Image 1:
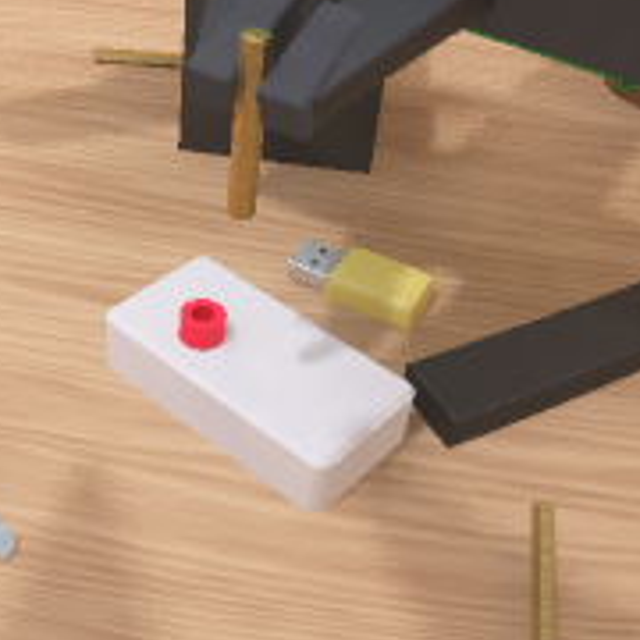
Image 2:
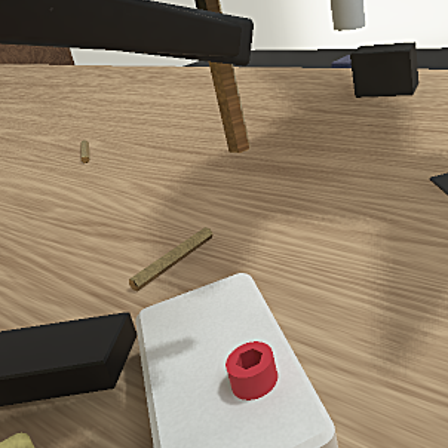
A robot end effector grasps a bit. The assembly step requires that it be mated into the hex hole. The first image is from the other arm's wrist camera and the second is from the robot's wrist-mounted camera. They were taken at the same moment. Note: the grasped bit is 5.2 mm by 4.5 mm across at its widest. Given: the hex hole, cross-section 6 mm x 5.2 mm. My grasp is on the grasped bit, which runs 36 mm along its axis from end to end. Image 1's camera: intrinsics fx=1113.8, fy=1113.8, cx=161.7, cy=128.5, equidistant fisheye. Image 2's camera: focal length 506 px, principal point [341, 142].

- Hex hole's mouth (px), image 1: [203, 313]
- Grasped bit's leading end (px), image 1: [240, 214]
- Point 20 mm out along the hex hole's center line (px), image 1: [208, 240]
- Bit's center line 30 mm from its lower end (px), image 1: [253, 67]
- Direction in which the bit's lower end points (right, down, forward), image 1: [-0.03, 0.85, 0.52]
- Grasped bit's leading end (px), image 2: [239, 149]
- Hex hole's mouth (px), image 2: [249, 358]
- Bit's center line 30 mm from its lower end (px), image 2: [210, 12]
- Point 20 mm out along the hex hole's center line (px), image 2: [230, 282]
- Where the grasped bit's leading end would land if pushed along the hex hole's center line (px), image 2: [272, 298]
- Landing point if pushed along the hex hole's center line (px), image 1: [225, 376]
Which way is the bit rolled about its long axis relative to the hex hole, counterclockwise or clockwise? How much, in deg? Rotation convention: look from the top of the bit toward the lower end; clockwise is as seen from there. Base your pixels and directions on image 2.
Counterclockwise, 11 degrees
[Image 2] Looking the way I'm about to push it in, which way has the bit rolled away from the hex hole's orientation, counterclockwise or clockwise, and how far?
Counterclockwise, 11°.
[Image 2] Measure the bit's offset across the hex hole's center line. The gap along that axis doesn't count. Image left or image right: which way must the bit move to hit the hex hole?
Image left
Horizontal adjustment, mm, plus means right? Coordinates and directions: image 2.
-8.1 mm
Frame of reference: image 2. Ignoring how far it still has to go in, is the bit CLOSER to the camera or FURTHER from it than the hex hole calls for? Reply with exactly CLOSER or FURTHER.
FURTHER
